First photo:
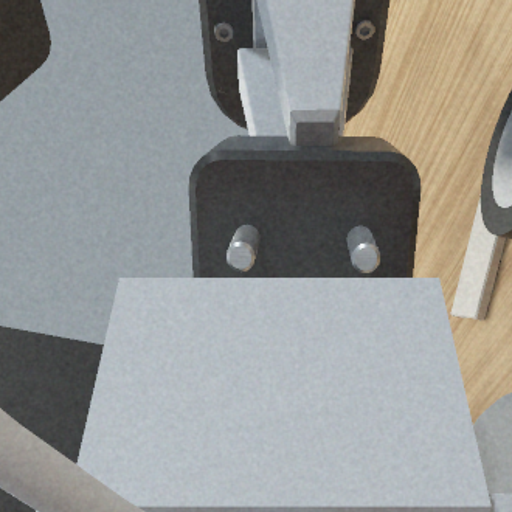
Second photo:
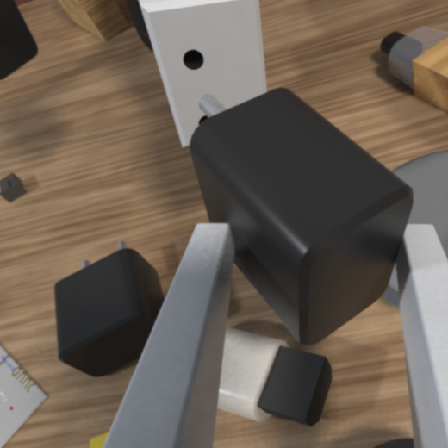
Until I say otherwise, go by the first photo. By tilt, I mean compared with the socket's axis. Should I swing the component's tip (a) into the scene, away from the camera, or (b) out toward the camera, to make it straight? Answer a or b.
a

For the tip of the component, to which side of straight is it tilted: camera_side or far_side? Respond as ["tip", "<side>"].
["tip", "camera_side"]
